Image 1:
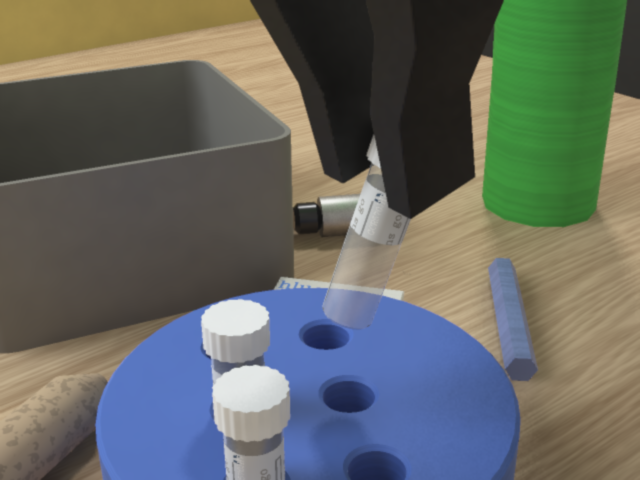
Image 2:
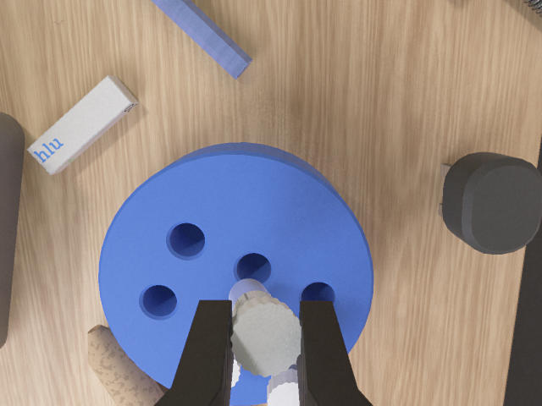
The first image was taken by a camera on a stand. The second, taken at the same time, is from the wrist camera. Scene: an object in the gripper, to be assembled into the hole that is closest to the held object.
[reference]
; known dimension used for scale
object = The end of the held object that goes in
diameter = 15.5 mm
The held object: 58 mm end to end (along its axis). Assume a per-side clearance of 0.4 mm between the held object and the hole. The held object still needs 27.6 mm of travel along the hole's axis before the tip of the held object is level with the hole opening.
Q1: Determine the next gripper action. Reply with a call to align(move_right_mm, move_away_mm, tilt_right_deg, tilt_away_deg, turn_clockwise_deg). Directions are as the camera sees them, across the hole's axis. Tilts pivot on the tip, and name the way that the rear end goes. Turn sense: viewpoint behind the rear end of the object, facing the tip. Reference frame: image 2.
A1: align(1.4, -0.2, -6, 16, 0)
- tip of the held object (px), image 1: [346, 316]
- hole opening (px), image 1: [348, 393]
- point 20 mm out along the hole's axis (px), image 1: [349, 339]
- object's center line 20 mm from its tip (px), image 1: [367, 258]
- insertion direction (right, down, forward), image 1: [0.01, 0.89, 0.46]
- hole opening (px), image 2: [253, 270]
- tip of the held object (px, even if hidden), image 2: [247, 297]
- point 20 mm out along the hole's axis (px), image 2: [252, 289]
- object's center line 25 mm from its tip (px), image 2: [254, 311]
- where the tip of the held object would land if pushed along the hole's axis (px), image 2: [250, 270]
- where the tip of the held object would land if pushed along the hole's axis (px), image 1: [345, 391]
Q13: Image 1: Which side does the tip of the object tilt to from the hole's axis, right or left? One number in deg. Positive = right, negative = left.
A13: -17
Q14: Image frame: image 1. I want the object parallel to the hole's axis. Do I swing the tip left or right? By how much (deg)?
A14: 17° right
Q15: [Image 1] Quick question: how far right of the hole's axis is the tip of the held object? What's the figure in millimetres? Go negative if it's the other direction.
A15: -1.0
